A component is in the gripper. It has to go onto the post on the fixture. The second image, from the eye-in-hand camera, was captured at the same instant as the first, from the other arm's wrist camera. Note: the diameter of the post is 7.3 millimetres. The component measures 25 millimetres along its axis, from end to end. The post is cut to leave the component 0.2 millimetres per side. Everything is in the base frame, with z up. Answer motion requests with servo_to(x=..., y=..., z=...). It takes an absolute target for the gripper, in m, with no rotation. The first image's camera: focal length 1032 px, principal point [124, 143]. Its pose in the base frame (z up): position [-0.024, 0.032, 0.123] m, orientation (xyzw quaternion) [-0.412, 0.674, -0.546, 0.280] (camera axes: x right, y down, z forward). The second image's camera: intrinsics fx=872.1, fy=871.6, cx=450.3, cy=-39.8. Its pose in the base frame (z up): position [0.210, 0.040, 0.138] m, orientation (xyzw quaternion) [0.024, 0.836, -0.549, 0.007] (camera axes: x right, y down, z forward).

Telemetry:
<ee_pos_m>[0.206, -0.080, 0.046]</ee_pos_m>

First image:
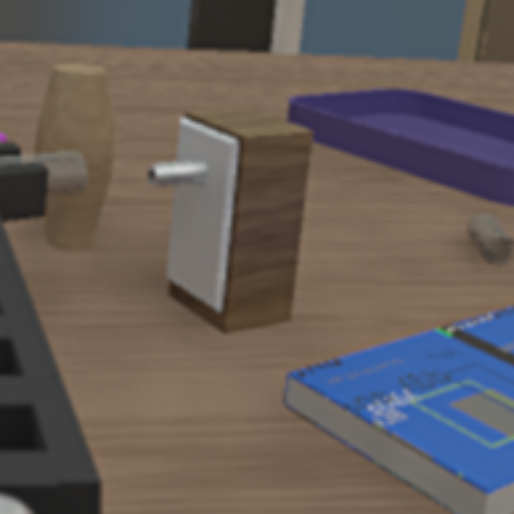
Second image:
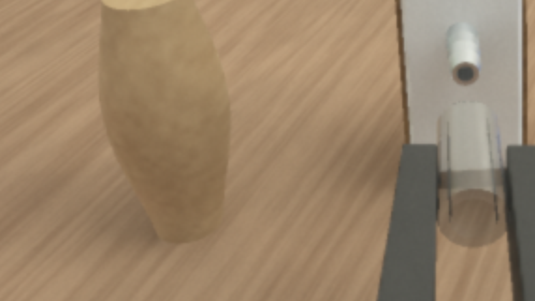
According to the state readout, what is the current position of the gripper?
[0.206, -0.080, 0.046]
